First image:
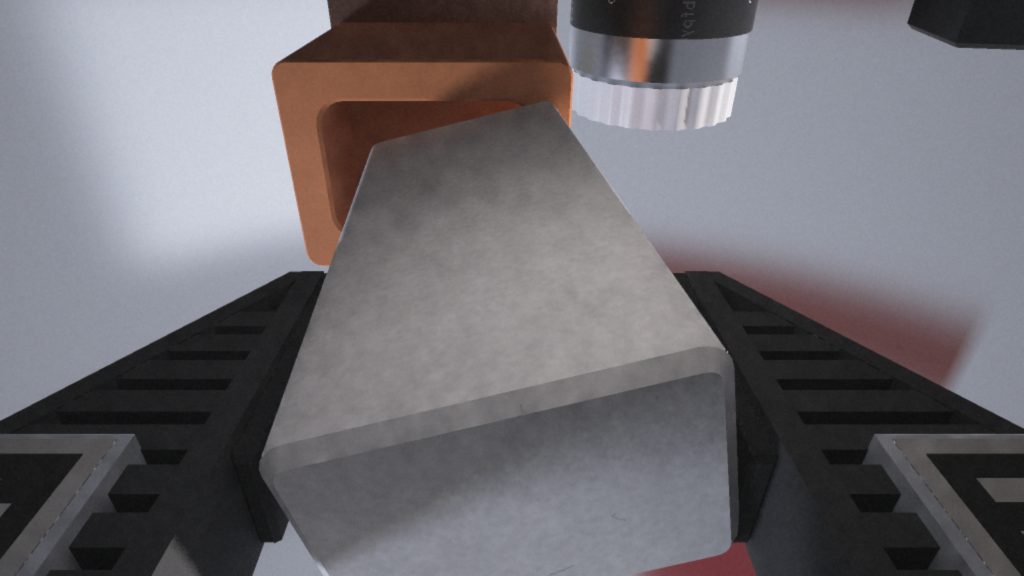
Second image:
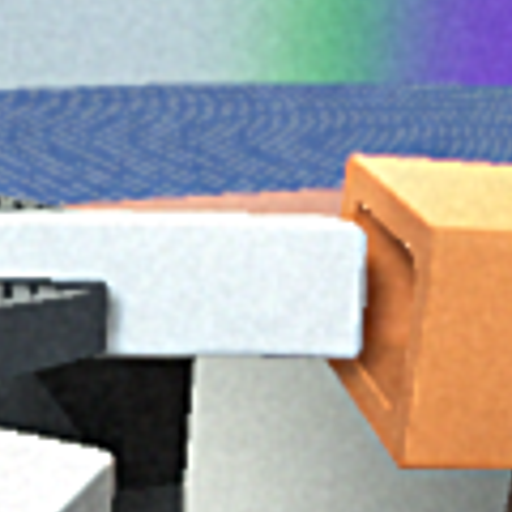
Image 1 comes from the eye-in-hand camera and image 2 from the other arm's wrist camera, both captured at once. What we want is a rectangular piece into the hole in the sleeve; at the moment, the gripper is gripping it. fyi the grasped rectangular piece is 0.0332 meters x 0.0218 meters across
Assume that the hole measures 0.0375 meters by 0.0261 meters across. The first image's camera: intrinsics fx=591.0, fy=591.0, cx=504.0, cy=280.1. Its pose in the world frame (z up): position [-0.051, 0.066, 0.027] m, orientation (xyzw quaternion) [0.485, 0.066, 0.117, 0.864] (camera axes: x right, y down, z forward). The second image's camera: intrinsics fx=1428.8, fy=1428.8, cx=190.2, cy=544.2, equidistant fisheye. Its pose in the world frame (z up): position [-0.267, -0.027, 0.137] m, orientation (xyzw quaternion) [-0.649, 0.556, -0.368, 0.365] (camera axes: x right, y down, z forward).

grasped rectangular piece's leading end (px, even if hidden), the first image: (475, 178)
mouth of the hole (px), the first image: (429, 173)
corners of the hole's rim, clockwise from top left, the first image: (316, 102), (532, 102), (528, 236), (338, 236)
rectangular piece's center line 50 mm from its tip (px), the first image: (497, 335)
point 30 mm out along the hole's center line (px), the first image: (406, 251)
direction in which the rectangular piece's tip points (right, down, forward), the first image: [-0.09, -0.49, 0.87]
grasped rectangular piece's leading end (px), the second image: (347, 285)
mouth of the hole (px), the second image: (373, 302)
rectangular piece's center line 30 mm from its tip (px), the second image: (173, 281)
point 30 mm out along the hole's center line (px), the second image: (197, 297)
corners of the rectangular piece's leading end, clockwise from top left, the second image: (333, 225), (366, 234), (361, 352), (329, 330)
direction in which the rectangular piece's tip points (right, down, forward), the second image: [1.00, 0.00, 0.08]
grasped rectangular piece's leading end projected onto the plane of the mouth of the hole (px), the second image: (360, 285)
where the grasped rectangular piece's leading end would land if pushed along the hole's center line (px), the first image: (476, 174)

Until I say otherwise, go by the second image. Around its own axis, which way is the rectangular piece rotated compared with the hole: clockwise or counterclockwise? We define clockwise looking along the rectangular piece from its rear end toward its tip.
counterclockwise

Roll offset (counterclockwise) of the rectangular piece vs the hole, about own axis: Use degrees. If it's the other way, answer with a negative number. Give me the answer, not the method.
13

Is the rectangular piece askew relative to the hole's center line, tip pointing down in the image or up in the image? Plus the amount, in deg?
0°

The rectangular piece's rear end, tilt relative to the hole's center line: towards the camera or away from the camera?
away

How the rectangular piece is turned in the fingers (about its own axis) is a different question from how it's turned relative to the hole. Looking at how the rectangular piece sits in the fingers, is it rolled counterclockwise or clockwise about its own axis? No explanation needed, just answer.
counterclockwise

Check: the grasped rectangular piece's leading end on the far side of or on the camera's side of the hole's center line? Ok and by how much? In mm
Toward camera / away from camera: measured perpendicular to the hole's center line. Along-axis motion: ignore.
far side, 8.2 mm

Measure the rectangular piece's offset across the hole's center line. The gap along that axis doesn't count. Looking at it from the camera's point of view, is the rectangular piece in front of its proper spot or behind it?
behind

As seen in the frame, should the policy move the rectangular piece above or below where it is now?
Below

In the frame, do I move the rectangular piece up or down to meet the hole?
down

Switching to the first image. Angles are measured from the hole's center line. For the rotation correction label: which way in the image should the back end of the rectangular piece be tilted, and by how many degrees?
Left, 5°

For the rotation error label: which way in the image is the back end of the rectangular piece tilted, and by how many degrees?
Right, 5°

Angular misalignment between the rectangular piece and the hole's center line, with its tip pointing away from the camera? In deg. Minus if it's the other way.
3

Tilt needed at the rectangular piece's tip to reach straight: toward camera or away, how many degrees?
Toward, 3°
